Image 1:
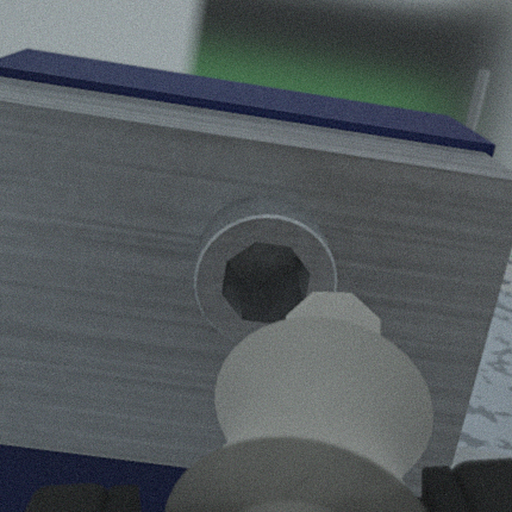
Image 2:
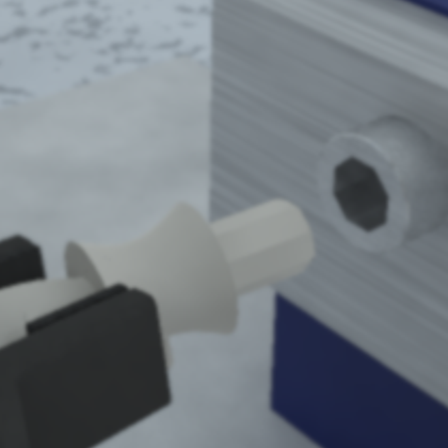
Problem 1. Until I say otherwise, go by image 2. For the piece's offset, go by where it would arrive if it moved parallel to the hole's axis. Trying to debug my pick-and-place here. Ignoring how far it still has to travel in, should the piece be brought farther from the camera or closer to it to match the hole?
Farther
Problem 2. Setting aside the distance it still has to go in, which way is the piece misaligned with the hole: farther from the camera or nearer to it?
Nearer
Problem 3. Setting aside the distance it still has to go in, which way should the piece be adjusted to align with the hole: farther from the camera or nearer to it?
Farther
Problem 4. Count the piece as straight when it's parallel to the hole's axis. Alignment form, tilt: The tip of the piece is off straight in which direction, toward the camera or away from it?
The tip is off straight by 12.5° toward the camera.
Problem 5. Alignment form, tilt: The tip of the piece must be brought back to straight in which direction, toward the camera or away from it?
The tip must be brought back 12.5° away from the camera.
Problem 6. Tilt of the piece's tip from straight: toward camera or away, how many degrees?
Toward, 12.5°
